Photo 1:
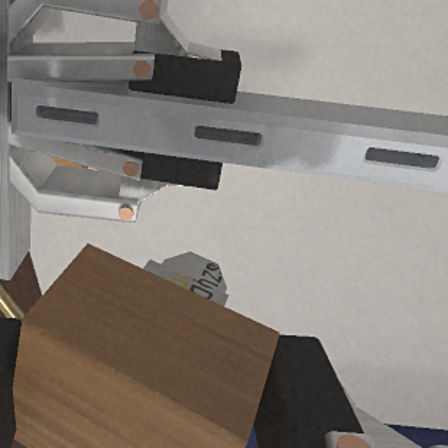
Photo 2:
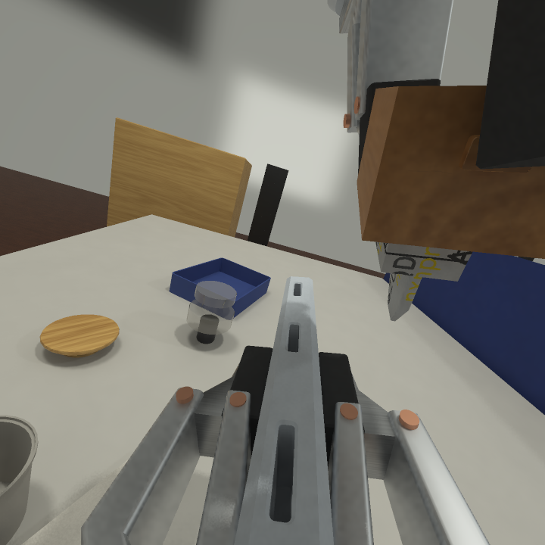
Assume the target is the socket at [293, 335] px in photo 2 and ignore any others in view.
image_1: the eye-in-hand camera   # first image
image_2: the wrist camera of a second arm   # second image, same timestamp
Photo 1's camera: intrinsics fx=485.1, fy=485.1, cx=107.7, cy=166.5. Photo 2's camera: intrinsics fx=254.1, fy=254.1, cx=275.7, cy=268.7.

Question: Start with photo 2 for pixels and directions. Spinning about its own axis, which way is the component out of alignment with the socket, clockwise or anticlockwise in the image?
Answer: It's out clockwise.
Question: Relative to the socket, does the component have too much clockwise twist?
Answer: Yes.
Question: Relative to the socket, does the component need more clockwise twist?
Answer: No.
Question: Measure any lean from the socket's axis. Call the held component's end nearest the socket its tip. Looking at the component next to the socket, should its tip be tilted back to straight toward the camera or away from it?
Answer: Its tip should be tilted back toward the camera.
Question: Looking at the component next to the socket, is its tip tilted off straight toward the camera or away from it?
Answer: Its tip is tilted off away from the camera.
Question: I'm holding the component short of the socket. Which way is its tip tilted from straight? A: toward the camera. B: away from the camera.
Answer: B
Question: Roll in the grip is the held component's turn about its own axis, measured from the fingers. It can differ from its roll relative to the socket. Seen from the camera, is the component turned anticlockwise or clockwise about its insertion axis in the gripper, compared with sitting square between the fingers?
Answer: Clockwise
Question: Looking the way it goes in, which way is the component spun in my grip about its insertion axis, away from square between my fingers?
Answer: Clockwise
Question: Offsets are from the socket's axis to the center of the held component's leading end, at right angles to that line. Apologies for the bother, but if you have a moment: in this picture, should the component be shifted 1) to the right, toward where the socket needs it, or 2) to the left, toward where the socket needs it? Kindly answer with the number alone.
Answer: 2
